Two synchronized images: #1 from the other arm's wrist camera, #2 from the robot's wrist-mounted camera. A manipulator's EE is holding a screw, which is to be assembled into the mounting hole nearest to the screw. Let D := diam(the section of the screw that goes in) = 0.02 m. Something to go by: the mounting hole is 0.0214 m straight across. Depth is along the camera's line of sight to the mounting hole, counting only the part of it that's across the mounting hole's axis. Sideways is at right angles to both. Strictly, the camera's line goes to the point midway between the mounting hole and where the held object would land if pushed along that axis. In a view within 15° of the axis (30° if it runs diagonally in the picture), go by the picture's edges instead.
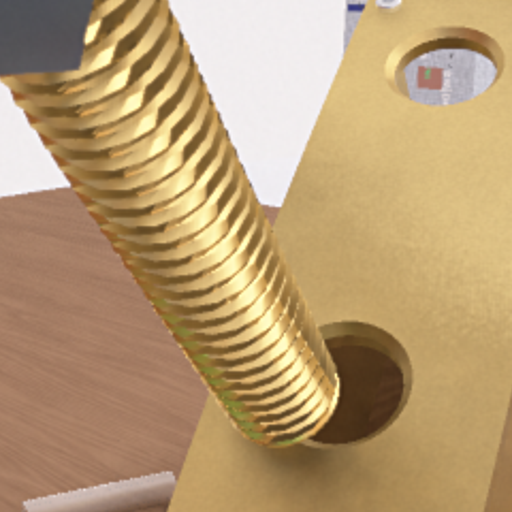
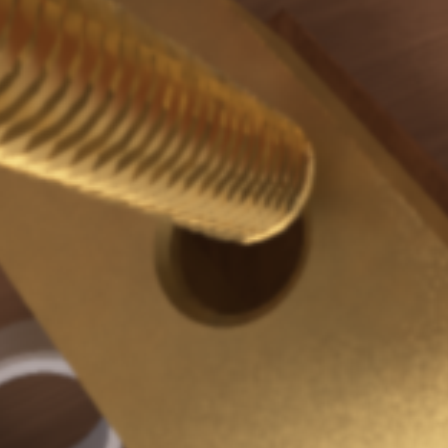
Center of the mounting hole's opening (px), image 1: (339, 382)
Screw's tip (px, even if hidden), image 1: (284, 396)
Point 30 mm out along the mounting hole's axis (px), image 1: (297, 277)
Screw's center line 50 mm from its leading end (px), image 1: (183, 217)
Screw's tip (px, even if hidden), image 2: (255, 176)
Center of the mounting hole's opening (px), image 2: (232, 238)
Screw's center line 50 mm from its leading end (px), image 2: (76, 90)
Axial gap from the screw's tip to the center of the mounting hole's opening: 0.000 m
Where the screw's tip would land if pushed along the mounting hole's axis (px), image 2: (256, 176)
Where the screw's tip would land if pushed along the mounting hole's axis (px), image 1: (285, 398)

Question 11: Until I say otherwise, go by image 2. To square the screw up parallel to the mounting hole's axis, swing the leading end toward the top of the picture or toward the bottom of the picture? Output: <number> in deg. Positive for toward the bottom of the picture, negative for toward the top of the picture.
-1

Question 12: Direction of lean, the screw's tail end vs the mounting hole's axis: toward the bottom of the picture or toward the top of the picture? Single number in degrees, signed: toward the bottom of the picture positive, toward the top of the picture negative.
-1

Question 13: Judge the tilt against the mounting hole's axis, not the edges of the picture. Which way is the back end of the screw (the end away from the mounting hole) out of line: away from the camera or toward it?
Away from the camera

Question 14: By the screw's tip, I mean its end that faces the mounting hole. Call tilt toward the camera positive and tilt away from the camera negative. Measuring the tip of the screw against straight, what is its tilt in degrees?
+2°

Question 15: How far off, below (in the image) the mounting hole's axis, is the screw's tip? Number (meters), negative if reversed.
-0.009

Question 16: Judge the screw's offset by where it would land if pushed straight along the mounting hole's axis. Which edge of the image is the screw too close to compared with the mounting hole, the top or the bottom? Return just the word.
top
